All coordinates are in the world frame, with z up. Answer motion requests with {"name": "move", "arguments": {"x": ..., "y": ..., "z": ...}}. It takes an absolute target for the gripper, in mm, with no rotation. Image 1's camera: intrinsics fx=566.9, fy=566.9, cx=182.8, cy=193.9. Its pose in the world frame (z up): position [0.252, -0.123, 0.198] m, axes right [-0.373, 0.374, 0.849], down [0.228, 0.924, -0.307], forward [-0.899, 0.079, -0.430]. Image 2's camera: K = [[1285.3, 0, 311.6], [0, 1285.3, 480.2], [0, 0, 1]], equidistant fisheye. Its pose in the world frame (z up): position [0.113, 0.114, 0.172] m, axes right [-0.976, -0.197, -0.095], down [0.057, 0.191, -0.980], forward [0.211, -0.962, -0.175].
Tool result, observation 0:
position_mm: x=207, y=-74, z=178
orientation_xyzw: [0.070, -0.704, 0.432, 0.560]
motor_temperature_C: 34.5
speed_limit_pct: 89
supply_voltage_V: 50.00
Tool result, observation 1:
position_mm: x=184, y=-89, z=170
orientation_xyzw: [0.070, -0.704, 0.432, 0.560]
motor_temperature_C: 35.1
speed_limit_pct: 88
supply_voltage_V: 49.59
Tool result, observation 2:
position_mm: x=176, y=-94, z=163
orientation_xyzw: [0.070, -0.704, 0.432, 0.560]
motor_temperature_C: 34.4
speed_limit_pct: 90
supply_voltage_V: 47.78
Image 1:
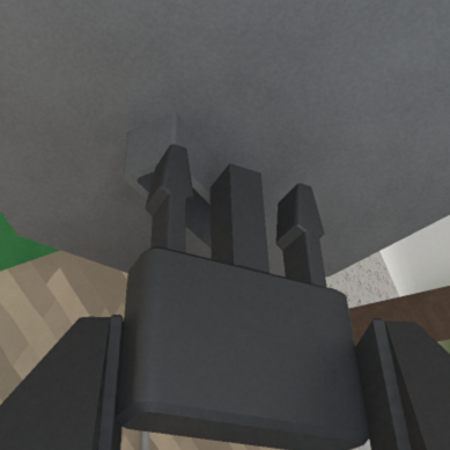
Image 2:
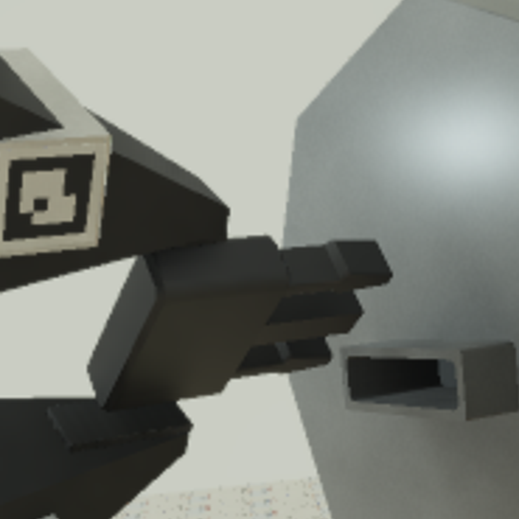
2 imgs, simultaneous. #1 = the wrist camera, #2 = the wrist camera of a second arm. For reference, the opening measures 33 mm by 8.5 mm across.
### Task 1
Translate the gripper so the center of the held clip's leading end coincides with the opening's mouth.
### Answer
{"name": "move", "arguments": {"x": 168, "y": -89, "z": 149}}
